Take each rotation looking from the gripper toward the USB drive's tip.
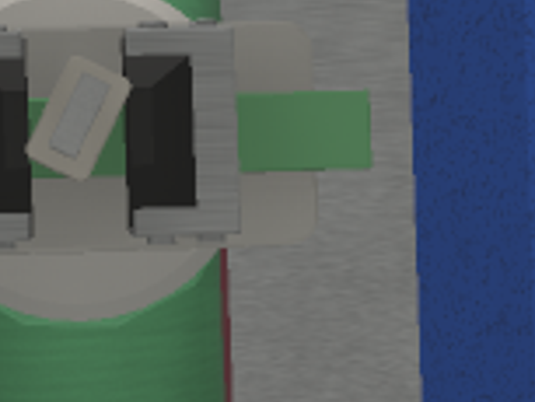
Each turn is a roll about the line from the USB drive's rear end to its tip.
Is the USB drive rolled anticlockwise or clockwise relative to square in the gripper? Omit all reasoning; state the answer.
Anticlockwise

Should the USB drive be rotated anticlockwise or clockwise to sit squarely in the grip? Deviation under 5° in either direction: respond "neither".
Clockwise

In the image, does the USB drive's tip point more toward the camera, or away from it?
Toward
